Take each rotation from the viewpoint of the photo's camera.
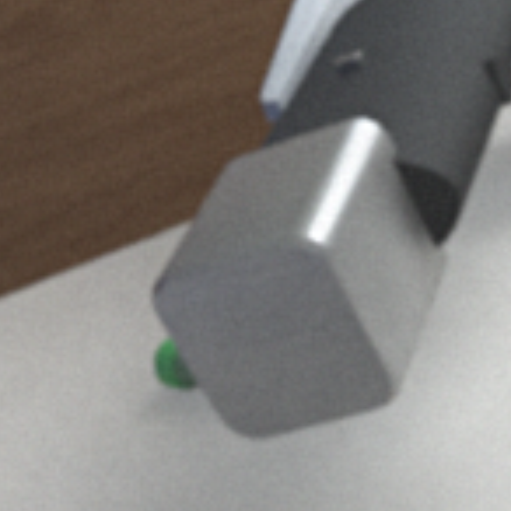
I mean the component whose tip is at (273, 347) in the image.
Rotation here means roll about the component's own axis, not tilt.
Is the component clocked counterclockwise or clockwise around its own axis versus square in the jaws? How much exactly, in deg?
Counterclockwise, 11 degrees

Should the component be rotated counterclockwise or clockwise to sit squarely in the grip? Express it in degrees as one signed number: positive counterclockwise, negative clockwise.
-11
